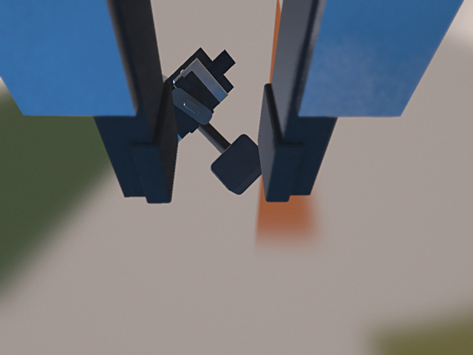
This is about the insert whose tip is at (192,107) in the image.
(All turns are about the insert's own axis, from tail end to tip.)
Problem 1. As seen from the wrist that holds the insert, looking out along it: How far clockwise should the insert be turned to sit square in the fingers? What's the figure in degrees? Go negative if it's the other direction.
-11
